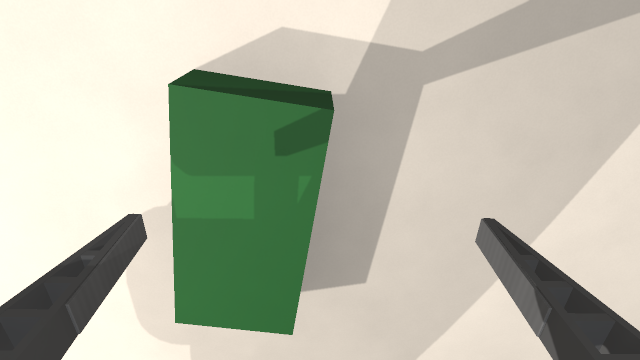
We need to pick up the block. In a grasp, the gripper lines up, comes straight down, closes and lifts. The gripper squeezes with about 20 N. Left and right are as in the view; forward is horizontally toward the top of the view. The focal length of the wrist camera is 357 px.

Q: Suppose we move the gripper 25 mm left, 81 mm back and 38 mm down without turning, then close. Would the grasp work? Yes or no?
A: No
